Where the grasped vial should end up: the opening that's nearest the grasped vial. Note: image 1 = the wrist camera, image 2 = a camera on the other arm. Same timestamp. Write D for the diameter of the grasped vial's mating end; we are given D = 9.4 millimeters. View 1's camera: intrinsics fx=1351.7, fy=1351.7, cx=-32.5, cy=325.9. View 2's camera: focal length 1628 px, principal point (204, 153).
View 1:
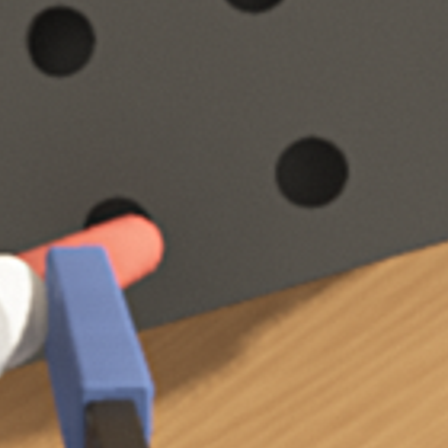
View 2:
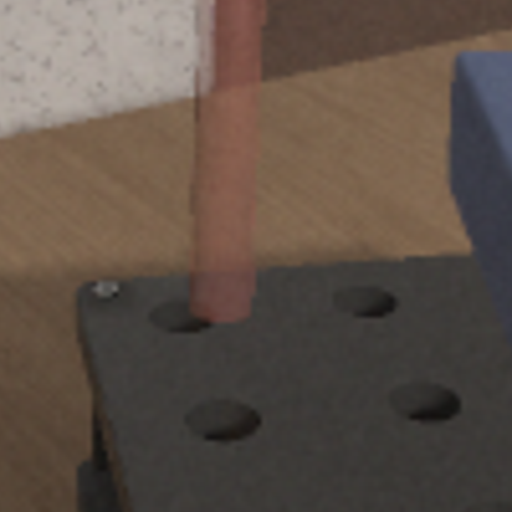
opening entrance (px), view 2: (222, 420)
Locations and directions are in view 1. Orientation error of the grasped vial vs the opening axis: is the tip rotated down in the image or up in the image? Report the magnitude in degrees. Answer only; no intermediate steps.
1 degree up
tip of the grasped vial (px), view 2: (220, 312)
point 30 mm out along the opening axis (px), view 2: (228, 250)
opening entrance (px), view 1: (117, 232)
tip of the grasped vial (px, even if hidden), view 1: (131, 246)
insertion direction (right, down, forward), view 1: [0.13, -0.14, 0.98]
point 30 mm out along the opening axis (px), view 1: (113, 246)
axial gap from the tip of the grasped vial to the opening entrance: 20.7 mm
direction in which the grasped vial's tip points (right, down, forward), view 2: [-0.03, 0.97, 0.23]
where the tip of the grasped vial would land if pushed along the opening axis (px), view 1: (133, 236)
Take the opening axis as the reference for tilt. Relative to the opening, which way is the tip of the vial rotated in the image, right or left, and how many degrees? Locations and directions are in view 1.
Right, 10 degrees
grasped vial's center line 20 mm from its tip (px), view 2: (224, 184)
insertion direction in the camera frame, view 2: [-0.02, 0.91, 0.41]
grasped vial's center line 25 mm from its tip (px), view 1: (96, 263)
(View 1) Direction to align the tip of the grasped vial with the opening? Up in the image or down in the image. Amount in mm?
0.7 mm up
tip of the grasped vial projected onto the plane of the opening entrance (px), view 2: (216, 429)
